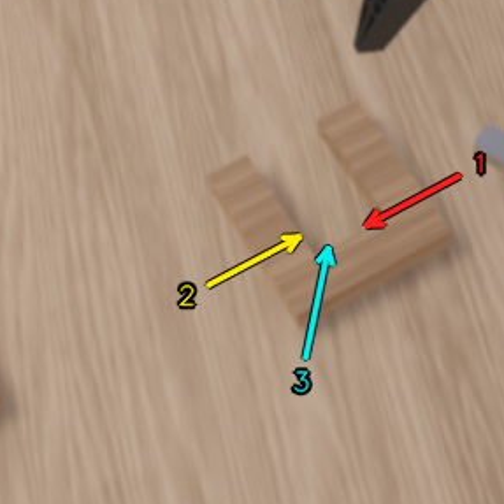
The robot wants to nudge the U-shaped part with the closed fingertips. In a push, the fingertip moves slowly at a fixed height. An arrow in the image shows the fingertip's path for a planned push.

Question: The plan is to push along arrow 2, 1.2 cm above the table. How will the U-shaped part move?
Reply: It slides along with almost no turn.
